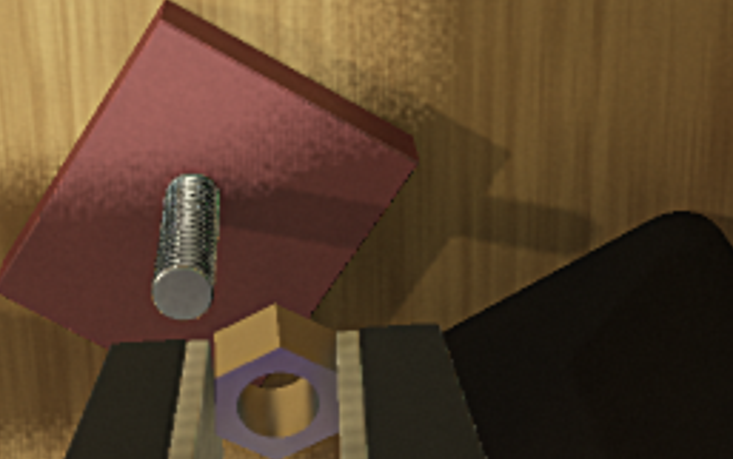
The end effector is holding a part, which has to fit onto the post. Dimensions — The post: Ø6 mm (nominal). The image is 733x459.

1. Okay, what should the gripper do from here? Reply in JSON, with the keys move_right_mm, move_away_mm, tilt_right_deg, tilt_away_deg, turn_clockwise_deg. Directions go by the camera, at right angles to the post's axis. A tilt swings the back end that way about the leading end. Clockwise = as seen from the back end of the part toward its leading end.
{"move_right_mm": -8.1, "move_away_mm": 3.9, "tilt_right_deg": -4, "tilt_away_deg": -4, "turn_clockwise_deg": 0}
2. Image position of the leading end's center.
(273, 357)
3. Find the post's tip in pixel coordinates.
(182, 294)
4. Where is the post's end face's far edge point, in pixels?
(181, 321)
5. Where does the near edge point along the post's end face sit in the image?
(183, 267)
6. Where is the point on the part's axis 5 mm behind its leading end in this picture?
(277, 404)
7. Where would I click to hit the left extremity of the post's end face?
(151, 293)
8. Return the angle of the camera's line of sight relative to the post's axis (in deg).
35°
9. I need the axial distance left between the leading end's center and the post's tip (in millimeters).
13 mm
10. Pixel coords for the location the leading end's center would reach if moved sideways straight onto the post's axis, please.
(171, 393)
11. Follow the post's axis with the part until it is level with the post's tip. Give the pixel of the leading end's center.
(272, 261)
